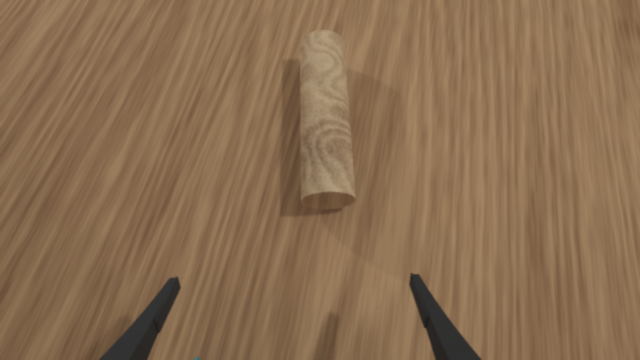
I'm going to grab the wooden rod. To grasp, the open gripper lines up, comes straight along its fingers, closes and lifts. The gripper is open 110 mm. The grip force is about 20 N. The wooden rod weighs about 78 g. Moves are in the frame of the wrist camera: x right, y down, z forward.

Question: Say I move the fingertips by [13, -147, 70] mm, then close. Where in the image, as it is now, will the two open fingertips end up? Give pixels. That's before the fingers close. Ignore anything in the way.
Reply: [241, 37] and [401, 36]

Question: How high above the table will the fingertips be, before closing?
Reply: 50 mm

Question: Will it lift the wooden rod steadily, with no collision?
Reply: No.

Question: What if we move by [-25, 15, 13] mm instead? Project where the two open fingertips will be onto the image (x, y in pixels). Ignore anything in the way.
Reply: [142, 304] and [355, 300]

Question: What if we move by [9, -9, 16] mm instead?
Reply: [209, 255] and [418, 252]

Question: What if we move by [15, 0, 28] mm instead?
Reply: [228, 266] and [423, 263]

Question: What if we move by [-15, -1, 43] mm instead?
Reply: [184, 258] and [366, 256]
